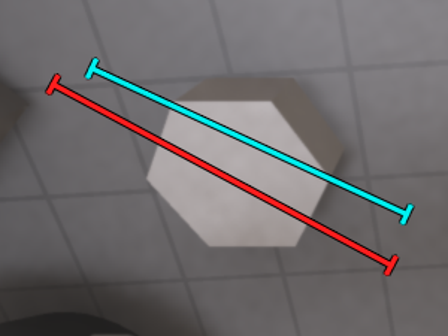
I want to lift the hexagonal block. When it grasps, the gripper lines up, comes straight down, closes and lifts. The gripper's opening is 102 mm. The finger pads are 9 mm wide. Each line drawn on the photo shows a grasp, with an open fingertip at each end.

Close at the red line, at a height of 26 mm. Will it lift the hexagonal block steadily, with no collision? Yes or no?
No
